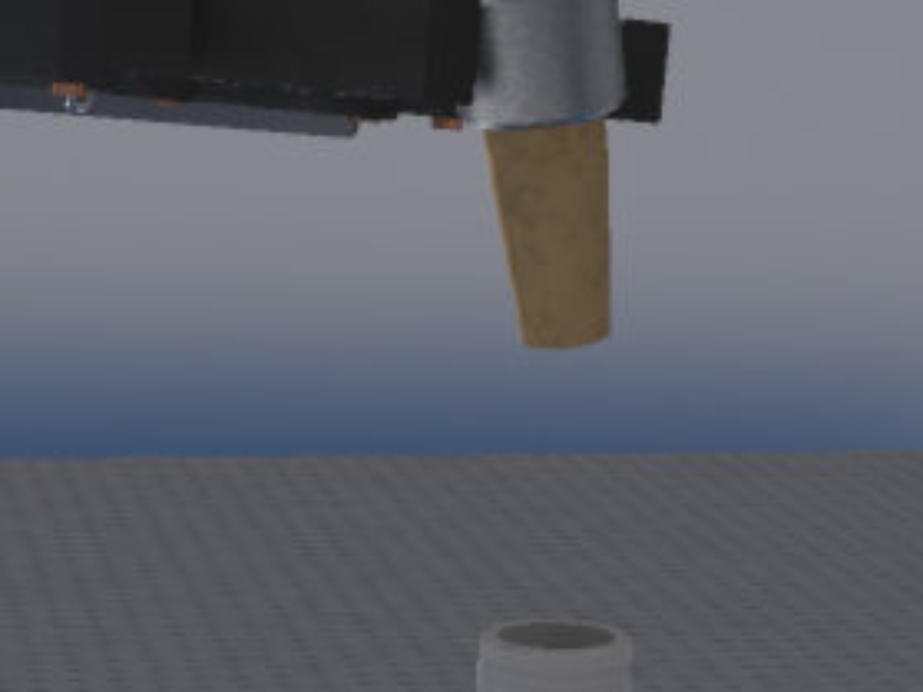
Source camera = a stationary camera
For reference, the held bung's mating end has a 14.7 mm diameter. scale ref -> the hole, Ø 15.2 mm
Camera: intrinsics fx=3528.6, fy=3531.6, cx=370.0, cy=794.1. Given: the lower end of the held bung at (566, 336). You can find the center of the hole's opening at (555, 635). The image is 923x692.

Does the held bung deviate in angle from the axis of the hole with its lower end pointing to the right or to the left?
Right
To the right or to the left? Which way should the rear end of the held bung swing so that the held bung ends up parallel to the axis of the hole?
Right
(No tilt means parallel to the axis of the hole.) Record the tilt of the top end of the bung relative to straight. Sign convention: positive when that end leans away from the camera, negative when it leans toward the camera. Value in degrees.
-8.2°
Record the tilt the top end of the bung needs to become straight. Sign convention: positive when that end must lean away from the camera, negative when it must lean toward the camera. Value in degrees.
8.2°
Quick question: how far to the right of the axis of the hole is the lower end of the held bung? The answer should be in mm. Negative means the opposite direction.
0
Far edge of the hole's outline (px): (556, 622)
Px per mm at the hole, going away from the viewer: 1.7
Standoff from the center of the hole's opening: 38 mm
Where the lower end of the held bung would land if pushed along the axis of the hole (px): (556, 632)
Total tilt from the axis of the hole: 11.2°
